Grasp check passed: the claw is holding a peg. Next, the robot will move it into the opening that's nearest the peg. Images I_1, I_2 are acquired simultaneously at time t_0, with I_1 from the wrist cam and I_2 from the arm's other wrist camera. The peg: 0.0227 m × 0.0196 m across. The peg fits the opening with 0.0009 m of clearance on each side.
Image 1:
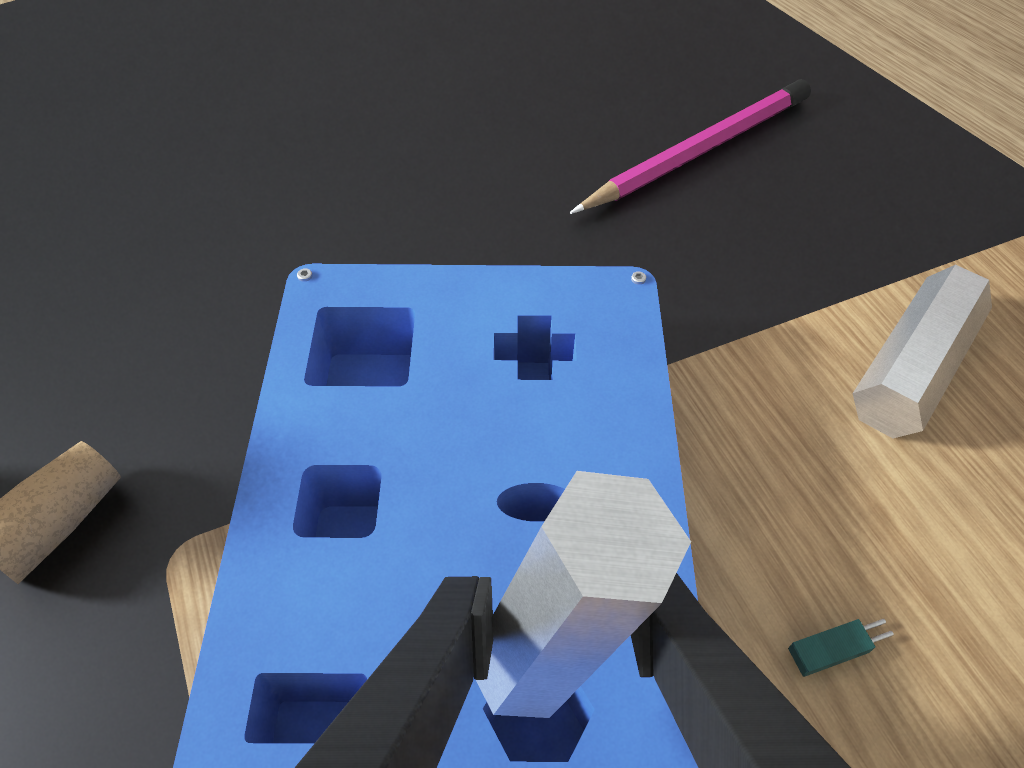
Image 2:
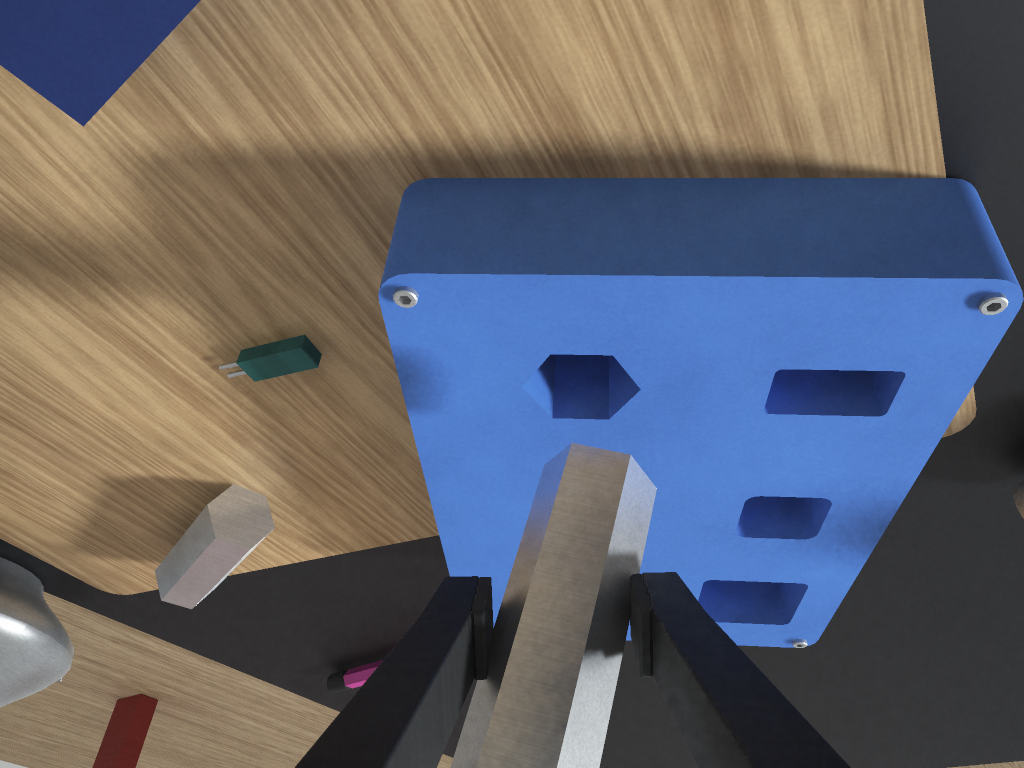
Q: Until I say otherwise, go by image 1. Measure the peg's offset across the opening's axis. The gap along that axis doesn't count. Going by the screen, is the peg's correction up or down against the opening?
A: The correction is down on the screen.
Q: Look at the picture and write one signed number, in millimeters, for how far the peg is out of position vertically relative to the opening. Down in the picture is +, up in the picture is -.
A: -3.5 mm
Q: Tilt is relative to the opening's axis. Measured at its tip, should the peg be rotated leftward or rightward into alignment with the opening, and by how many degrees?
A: Rightward, 12°
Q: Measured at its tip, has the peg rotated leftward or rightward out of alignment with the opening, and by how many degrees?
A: Leftward, 12°
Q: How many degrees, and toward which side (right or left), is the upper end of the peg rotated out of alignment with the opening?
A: 12° to the right
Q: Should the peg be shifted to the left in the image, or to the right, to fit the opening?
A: It should be shifted to the right.
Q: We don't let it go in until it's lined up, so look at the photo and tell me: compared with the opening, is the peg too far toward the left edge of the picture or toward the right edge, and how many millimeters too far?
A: Toward the left edge, 4.0 mm
